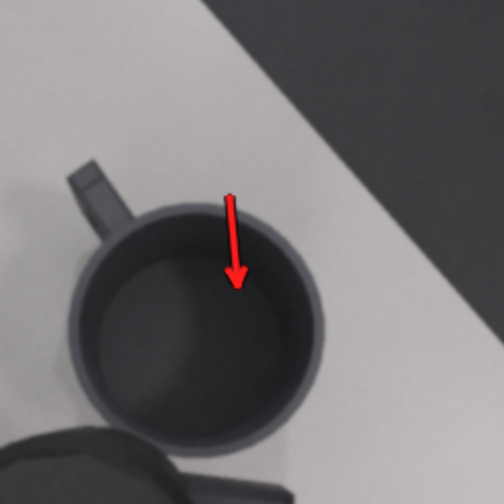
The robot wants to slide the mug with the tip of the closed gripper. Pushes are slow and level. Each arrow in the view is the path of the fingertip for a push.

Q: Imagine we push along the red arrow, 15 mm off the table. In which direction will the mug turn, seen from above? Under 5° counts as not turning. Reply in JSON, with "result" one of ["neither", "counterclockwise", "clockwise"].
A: {"result": "clockwise"}

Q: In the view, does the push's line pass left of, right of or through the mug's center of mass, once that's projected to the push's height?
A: Right of it

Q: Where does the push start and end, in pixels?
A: From (229, 197) to (237, 285)
